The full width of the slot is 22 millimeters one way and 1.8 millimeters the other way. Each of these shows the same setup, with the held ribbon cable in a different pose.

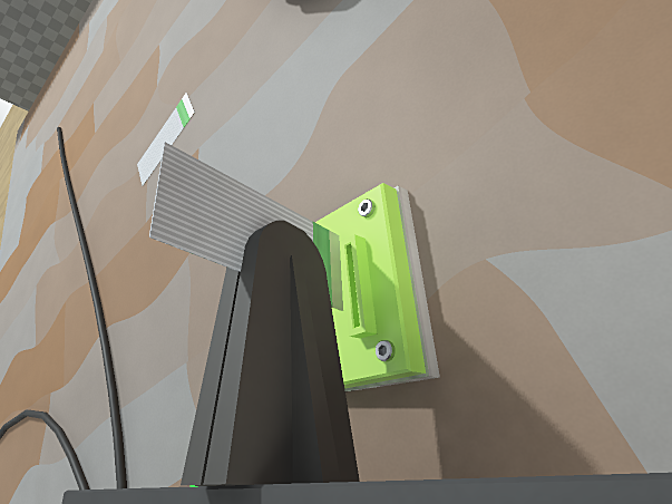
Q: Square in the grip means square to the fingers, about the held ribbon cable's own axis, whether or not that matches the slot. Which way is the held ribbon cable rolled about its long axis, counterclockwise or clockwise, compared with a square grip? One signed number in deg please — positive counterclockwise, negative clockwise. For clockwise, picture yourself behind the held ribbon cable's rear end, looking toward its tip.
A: -1

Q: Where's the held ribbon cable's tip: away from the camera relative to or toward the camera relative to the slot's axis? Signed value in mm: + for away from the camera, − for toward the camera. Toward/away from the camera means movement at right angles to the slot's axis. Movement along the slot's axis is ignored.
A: 1.3

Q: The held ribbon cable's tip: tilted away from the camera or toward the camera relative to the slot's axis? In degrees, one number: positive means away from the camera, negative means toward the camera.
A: 3

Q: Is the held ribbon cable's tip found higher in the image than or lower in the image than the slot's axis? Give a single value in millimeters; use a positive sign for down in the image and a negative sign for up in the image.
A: -2.1
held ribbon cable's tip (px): (340, 271)
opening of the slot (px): (351, 283)
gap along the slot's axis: 3.5 mm

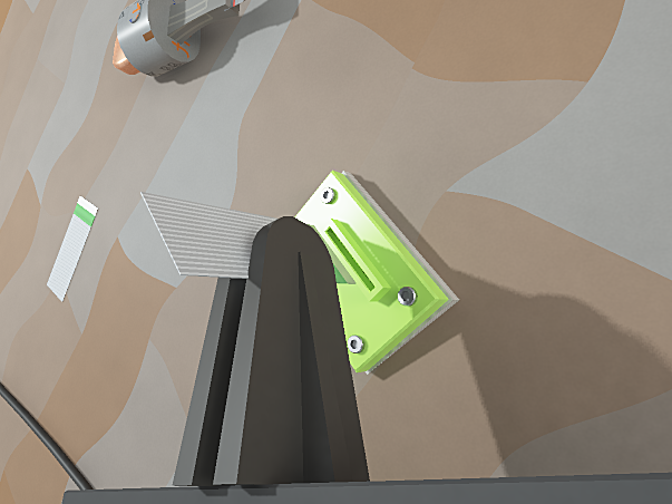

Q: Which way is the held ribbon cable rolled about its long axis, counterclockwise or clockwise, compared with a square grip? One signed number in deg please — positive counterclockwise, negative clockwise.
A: 24

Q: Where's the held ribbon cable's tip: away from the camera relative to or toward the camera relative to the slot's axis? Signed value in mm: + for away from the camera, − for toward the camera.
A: 0.3

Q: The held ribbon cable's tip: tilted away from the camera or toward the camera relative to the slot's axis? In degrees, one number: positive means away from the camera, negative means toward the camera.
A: 0

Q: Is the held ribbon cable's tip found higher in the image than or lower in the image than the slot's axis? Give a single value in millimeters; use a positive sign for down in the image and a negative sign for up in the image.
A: -0.6
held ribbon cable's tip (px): (333, 253)
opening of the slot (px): (348, 257)
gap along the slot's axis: 6.5 mm

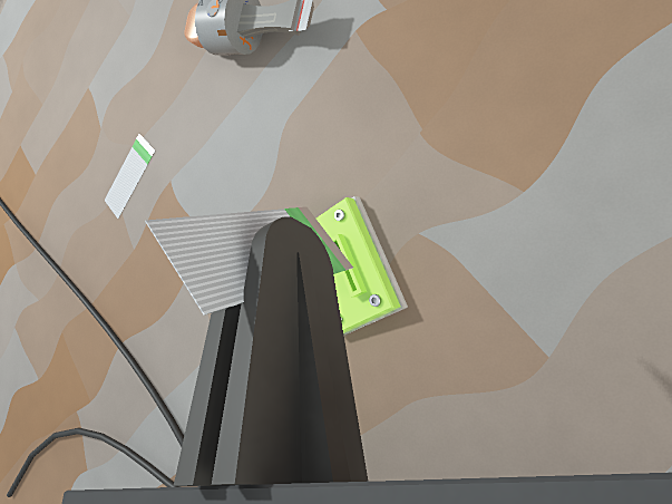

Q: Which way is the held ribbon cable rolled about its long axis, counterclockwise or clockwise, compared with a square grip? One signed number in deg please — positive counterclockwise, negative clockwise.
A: 19

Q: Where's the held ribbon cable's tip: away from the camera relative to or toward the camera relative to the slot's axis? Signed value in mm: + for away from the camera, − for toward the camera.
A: -32.6

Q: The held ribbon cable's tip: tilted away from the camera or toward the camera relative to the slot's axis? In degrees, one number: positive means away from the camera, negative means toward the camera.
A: 5

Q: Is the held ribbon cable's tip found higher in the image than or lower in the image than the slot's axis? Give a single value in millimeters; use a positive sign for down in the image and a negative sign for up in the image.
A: -8.8
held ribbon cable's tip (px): (329, 236)
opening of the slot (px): (344, 265)
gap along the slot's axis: 56.2 mm
